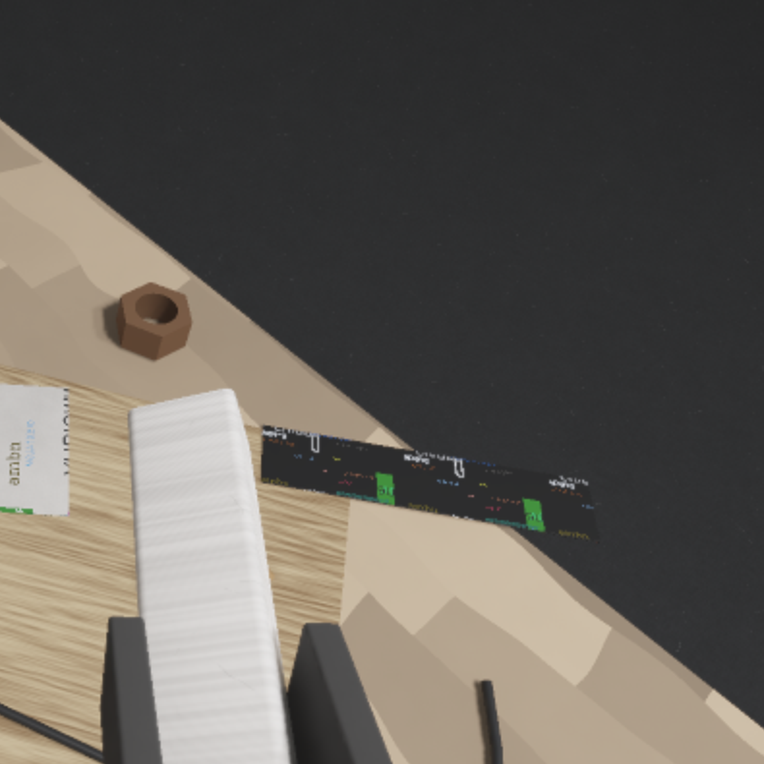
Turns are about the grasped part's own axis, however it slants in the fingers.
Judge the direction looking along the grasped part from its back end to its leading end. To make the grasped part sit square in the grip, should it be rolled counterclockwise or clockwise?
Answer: clockwise
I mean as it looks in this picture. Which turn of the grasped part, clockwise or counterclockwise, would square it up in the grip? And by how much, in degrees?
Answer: 21° clockwise
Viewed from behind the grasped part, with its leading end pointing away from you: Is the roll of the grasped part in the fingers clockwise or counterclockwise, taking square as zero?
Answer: counterclockwise
